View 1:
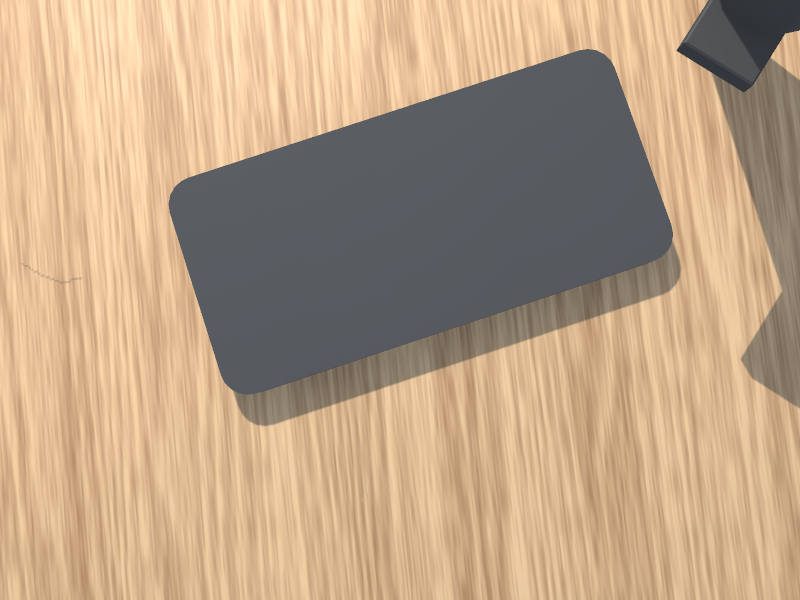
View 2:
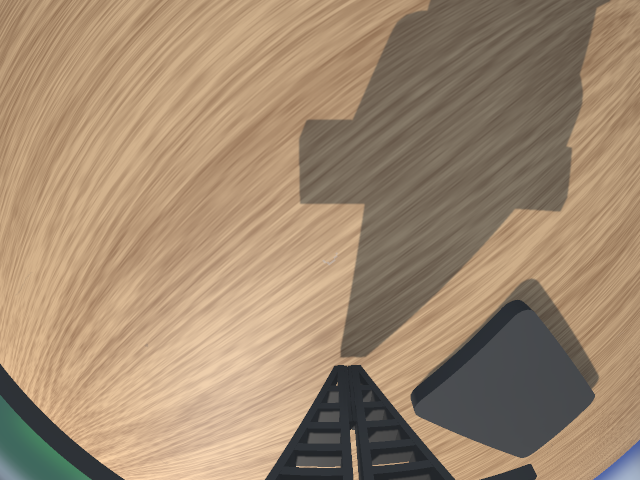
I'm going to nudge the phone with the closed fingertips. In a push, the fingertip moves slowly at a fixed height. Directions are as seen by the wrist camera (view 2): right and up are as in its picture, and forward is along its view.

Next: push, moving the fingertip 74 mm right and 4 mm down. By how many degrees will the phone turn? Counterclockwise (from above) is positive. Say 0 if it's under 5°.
-10

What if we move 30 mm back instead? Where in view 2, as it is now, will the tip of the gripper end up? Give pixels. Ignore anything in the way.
(354, 405)

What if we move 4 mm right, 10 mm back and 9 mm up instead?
(361, 360)
